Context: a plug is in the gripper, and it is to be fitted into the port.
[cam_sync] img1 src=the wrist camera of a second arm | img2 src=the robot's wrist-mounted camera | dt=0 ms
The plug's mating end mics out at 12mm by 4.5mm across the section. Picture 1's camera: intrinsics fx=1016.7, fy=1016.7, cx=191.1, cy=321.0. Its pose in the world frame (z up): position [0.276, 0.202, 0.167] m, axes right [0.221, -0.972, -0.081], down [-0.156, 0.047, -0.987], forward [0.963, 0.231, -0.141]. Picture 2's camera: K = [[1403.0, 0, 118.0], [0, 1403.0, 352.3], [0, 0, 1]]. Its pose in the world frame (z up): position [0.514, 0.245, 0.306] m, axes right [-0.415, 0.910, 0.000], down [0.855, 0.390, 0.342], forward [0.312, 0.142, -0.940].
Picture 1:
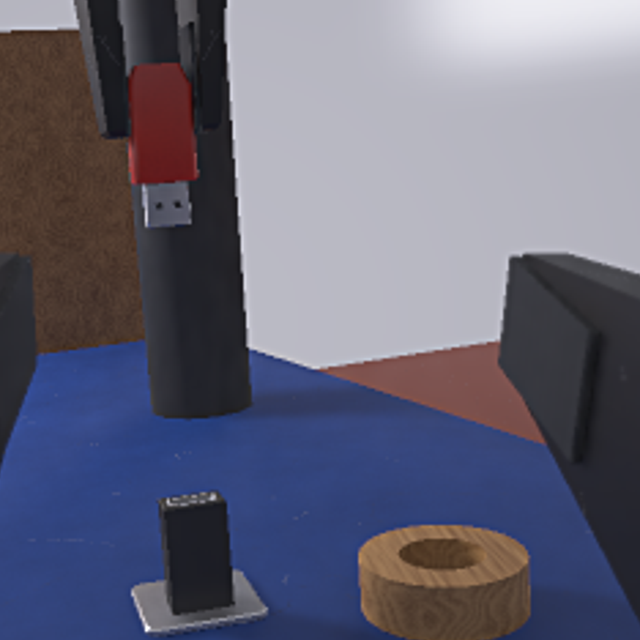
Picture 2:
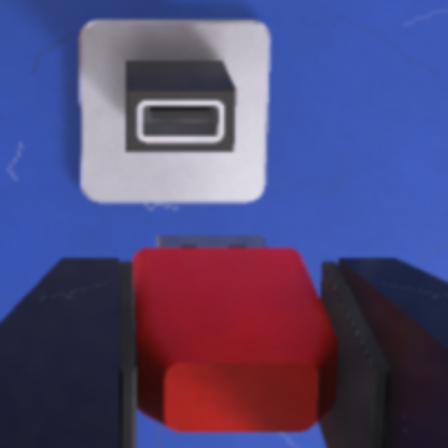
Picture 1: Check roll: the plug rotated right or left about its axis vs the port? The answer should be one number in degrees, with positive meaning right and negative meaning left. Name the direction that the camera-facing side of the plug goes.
0.0
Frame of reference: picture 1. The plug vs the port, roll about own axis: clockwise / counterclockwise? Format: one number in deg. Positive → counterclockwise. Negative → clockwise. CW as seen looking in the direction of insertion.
0.0
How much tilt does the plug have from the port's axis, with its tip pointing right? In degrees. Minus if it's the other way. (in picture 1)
0.0
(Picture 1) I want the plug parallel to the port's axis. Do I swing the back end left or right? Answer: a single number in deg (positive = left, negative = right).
0.0
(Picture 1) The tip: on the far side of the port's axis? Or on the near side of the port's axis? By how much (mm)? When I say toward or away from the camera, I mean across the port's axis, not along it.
0 mm
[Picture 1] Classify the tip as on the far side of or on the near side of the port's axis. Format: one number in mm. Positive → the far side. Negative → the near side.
0
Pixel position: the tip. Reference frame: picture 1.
(168, 226)
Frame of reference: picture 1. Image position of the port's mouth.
(191, 499)
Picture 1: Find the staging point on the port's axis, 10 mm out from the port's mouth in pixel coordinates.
(188, 465)
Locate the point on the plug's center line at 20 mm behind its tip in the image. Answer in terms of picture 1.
(162, 153)
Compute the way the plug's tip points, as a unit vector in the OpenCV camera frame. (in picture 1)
[0.08, 0.99, 0.14]
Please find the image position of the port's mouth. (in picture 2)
(180, 121)
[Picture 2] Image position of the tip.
(209, 253)
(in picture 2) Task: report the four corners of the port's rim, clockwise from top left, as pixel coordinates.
(142, 105), (219, 105), (218, 136), (142, 136)
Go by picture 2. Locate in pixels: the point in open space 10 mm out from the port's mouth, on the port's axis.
(183, 133)
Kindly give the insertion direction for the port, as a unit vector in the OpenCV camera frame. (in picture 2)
[0.00, -0.34, 0.94]
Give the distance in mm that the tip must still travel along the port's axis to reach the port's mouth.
79 mm
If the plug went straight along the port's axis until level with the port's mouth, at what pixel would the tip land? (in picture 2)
(180, 122)
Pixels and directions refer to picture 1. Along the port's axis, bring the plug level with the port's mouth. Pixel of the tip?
(191, 499)
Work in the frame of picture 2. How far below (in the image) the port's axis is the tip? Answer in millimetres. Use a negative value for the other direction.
0
